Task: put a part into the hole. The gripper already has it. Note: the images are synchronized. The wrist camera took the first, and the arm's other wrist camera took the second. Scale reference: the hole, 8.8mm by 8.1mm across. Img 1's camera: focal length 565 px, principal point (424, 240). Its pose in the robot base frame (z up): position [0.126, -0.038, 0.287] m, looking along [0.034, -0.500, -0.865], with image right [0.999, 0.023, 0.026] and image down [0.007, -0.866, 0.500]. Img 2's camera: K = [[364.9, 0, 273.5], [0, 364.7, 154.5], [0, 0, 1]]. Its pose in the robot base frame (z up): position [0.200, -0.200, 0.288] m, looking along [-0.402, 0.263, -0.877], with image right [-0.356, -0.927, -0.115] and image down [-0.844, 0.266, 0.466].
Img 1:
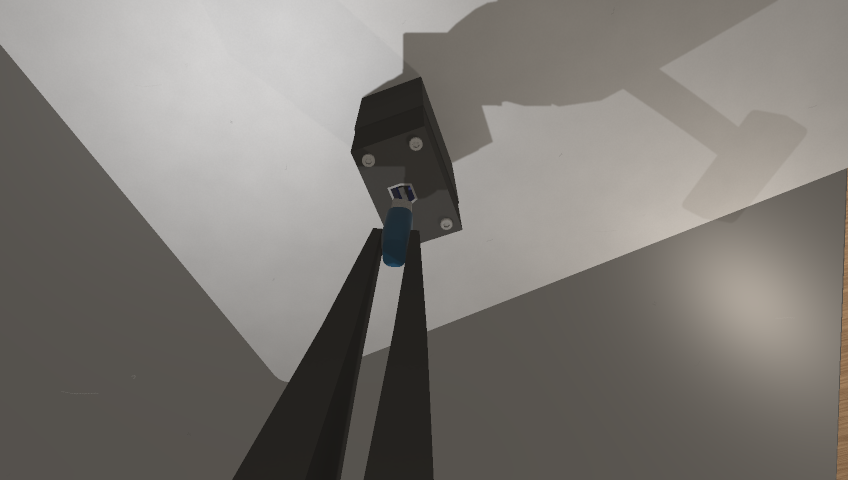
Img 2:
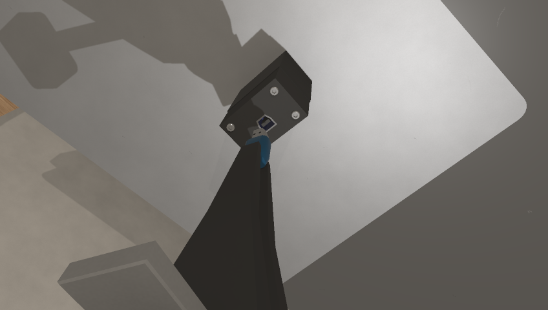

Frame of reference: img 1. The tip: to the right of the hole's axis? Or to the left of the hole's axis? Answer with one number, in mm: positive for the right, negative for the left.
-0.2
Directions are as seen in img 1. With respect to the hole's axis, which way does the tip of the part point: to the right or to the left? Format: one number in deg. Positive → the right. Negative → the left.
5
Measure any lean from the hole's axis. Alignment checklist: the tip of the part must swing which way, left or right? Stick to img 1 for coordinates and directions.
left
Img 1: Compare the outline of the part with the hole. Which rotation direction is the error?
Clockwise
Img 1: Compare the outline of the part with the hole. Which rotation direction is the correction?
Counterclockwise
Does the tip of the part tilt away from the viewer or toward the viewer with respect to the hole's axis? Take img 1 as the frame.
Toward
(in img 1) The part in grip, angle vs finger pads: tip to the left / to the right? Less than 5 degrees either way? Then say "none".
none
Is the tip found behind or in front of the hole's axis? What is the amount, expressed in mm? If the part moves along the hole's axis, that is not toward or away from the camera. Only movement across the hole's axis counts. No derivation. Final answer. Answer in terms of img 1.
1.5 mm in front
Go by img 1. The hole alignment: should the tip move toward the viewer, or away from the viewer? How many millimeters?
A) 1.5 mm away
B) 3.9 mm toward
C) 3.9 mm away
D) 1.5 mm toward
A
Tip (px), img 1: (402, 207)
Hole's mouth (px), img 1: (403, 195)
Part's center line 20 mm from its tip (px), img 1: (397, 234)
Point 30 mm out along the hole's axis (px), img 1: (402, 230)
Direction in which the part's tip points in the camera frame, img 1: [0.06, -0.53, 0.85]
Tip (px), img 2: (260, 133)
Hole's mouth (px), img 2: (265, 123)
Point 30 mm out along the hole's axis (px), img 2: (258, 144)
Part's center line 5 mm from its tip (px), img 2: (259, 137)
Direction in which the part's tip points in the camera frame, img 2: [0.06, -0.53, 0.85]
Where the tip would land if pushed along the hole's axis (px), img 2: (263, 124)
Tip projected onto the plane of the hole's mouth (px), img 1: (402, 191)
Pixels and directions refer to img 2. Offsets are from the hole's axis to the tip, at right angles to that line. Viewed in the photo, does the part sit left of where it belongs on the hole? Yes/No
Yes
